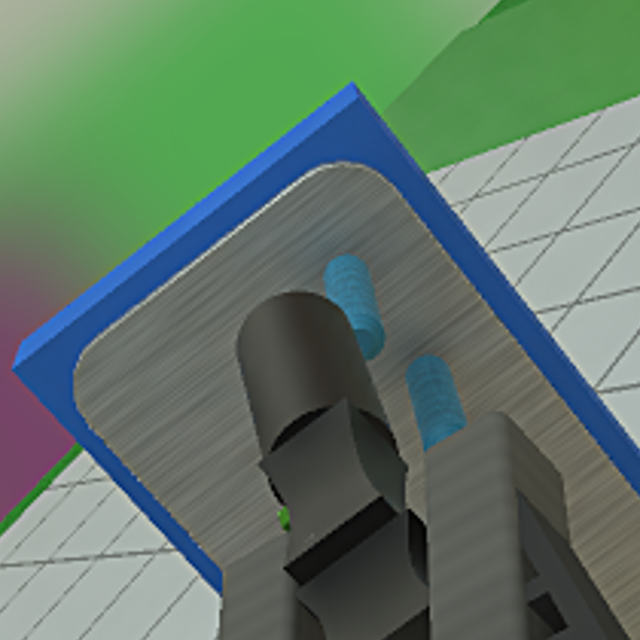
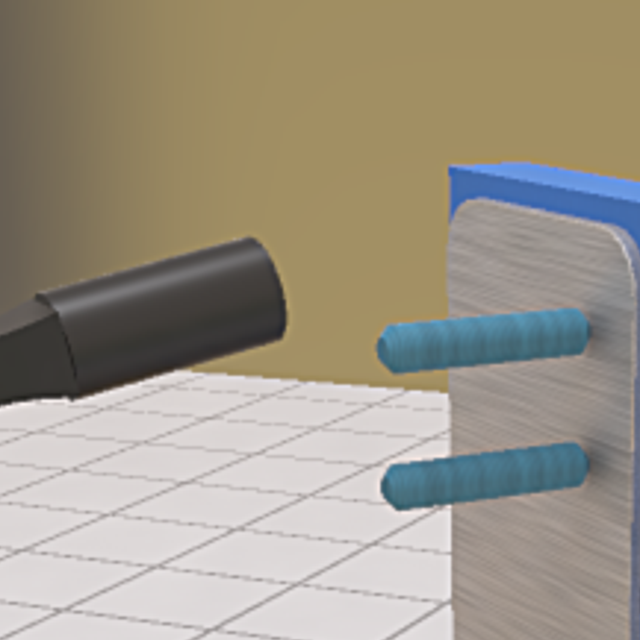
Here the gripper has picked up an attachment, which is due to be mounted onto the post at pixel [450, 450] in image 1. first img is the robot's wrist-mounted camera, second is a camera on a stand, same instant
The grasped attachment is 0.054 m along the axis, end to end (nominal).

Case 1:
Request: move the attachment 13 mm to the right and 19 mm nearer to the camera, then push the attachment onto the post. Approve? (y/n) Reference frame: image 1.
No. That move goes the wrong way. Tilt the attachment's back end 4° to the left and 9° nearer to the camera, pivoting on its leading end. Shift the attachment 13 mm to the right and 19 mm further from the camera. Then slide it straight on.
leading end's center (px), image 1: [295, 344]
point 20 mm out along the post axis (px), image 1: [471, 522]
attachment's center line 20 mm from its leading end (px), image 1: [326, 441]
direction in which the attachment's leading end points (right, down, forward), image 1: [-0.21, -0.48, 0.85]
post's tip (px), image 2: [385, 489]
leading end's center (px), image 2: [264, 288]
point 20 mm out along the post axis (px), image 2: [222, 510]
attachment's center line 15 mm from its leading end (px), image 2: [137, 324]
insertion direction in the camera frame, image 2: [0.88, -0.19, 0.44]
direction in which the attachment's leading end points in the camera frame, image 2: [0.87, -0.35, 0.36]
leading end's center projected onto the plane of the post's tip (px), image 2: [367, 280]
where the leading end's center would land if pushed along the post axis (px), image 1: [291, 308]
